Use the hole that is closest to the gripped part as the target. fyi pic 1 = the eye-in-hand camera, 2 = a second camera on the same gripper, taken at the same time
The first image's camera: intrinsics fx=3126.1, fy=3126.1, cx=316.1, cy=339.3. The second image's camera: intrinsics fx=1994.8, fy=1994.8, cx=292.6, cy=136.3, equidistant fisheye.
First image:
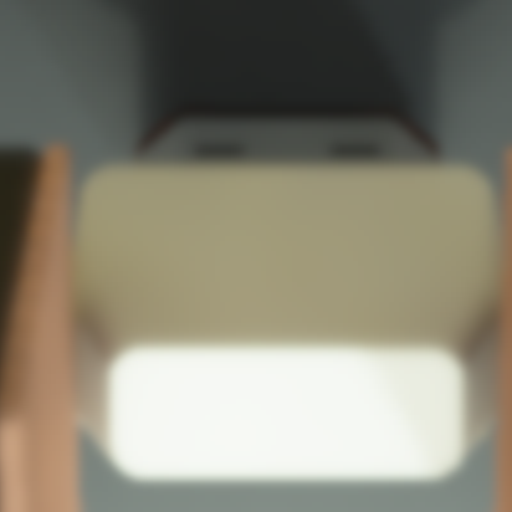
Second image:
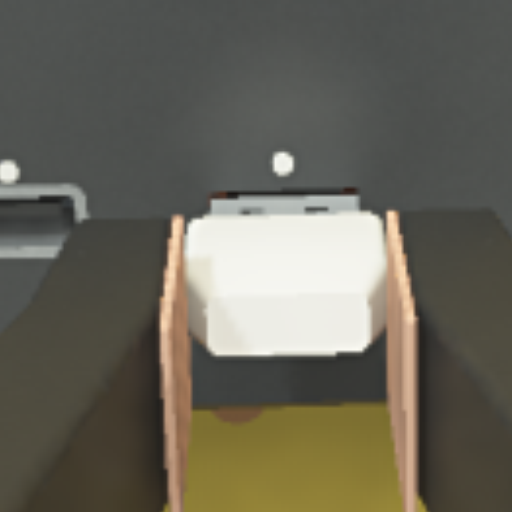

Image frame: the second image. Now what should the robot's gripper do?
It's lined up and straight, so push it straight in.
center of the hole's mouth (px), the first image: (287, 155)
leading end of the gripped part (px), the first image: (287, 164)
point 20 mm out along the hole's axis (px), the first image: (284, 327)
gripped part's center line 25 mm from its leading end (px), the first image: (287, 390)
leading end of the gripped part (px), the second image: (284, 218)
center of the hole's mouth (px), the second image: (284, 214)
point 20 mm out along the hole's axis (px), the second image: (288, 288)
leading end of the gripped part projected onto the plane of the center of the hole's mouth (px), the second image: (284, 214)
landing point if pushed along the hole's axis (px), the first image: (287, 155)
